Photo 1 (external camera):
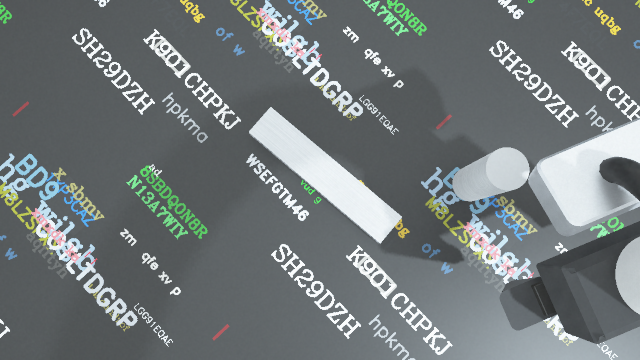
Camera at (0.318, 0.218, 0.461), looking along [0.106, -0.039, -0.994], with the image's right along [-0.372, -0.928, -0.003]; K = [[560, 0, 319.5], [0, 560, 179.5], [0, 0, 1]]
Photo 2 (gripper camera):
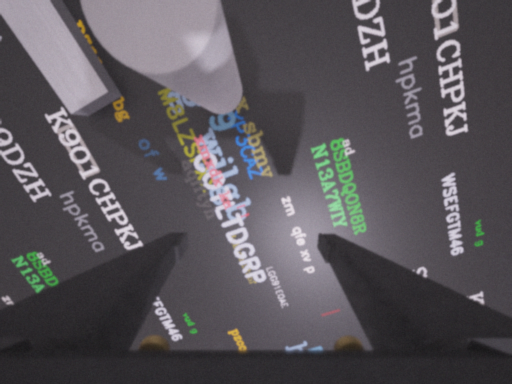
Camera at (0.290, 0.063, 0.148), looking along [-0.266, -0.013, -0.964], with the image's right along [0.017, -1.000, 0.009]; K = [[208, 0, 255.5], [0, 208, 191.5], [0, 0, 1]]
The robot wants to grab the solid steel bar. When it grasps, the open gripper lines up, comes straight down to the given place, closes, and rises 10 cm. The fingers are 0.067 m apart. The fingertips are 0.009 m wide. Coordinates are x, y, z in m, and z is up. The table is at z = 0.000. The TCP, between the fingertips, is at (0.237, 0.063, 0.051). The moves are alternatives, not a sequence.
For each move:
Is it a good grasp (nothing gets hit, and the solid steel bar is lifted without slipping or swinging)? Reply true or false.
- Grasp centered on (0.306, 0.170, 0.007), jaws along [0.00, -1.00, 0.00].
false
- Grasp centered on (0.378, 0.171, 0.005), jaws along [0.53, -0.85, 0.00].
false
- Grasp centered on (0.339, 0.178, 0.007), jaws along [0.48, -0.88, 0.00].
true
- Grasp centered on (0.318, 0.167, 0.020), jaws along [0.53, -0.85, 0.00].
false
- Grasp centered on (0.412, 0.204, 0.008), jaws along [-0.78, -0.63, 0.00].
false
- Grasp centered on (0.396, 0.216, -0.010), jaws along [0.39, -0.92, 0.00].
false
